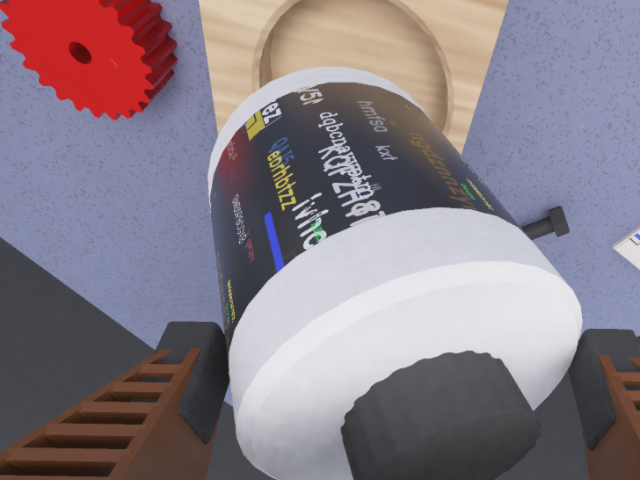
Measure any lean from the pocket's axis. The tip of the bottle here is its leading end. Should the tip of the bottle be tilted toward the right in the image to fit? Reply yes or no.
yes
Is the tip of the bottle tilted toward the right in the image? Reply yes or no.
no
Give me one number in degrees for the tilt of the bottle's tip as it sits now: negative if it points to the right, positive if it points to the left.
+19°
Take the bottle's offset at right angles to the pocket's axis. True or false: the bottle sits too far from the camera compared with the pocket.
True
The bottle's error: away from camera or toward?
Away from the camera.
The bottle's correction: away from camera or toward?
Toward the camera.
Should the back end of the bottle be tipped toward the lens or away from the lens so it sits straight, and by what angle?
Away from the lens, 7°
